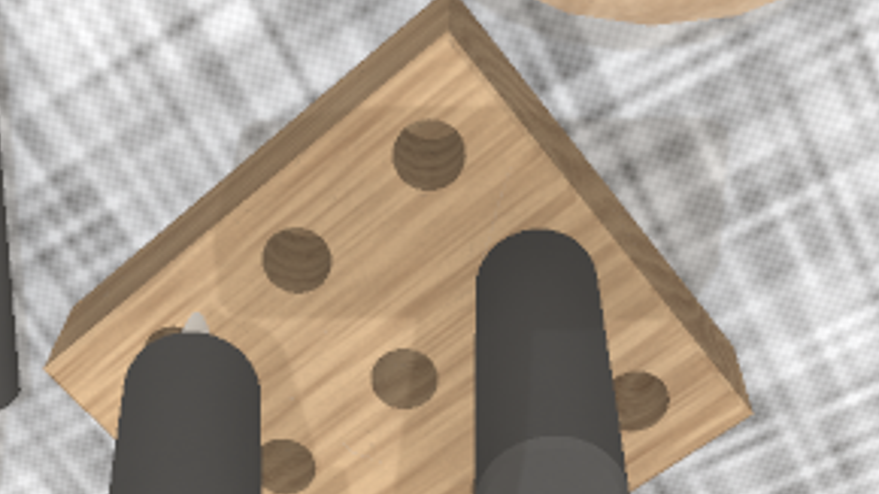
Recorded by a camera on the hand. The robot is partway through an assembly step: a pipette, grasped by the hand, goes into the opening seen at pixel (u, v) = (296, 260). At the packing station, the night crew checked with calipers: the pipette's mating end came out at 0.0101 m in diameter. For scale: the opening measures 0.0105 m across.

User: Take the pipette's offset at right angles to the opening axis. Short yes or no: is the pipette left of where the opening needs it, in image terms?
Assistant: Yes
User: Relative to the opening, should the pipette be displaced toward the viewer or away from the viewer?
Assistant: Toward the viewer
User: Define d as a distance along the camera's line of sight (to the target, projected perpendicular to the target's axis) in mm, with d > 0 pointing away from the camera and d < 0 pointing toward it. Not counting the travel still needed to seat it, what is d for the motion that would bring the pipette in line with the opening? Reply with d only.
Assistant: -5.6
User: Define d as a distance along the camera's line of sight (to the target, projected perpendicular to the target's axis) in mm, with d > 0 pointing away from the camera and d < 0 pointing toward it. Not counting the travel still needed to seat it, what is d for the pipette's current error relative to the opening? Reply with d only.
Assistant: 5.6
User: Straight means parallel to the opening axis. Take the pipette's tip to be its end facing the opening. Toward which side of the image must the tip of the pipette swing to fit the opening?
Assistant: Right
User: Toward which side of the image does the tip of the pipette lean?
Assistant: Left
